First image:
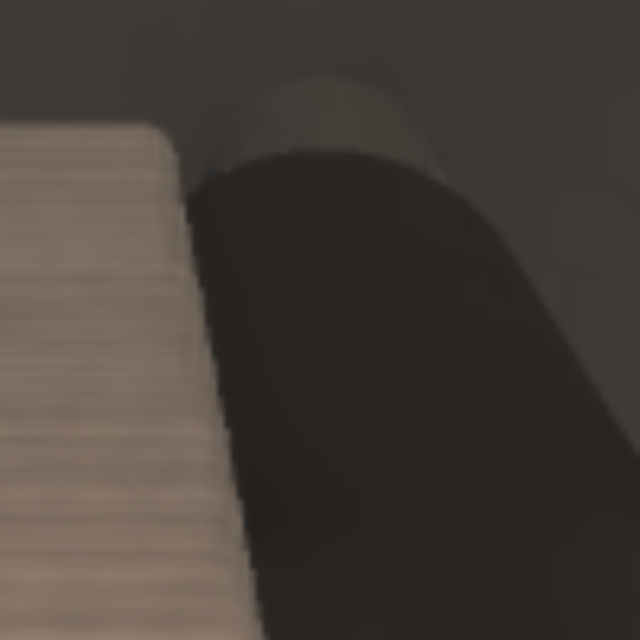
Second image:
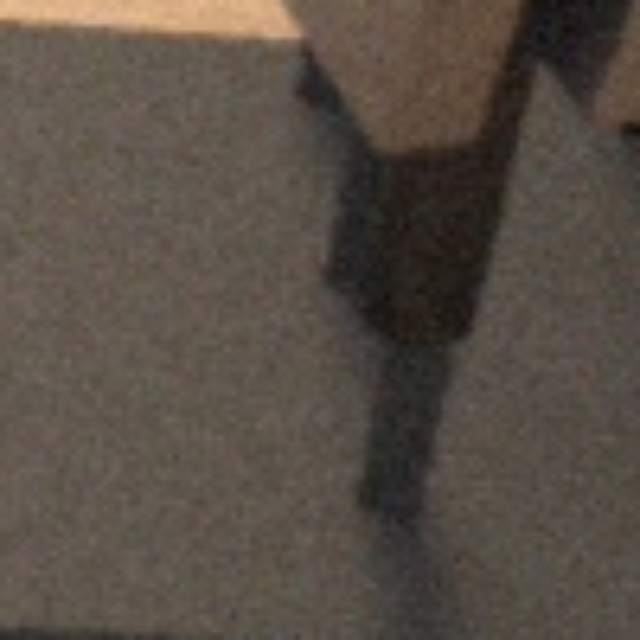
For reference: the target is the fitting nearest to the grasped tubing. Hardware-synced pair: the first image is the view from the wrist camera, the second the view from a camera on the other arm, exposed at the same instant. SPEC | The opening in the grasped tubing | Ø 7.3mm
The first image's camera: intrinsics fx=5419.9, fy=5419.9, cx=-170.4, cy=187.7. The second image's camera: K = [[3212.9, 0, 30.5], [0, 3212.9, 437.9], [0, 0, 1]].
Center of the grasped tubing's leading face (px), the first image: (318, 368)
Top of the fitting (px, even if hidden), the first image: (362, 340)
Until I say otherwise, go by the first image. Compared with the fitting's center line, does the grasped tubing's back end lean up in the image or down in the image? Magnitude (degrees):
0°
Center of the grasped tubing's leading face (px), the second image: (414, 315)
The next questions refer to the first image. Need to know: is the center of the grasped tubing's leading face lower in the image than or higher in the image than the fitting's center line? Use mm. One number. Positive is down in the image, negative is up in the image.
0
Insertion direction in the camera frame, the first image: [0.04, -0.19, 0.98]
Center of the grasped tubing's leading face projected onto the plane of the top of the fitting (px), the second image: (410, 339)
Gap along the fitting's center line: 3 mm
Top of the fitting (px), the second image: (421, 337)
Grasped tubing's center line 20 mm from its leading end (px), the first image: (403, 580)
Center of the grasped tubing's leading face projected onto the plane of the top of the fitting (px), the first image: (312, 343)
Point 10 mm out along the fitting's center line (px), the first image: (388, 433)
